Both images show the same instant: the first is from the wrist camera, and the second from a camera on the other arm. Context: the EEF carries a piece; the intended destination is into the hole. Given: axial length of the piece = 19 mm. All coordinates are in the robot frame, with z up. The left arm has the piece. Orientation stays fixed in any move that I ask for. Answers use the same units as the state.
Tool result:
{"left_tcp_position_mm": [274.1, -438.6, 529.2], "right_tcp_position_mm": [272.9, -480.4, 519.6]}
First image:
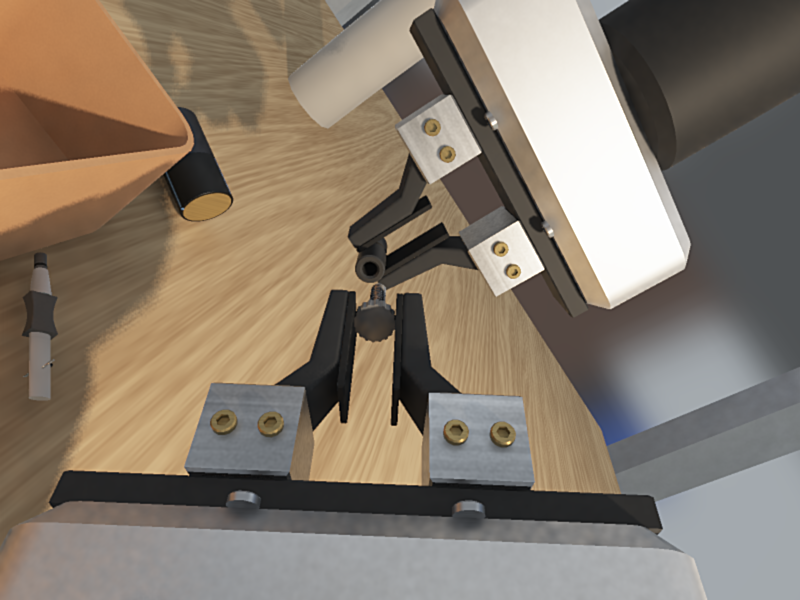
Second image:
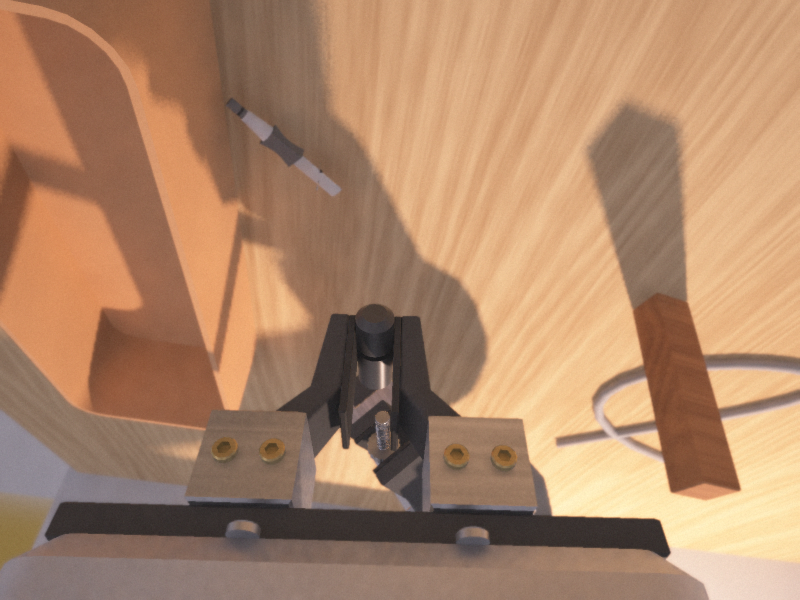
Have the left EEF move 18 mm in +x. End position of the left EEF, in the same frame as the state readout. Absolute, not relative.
[292.1, -438.6, 529.2]
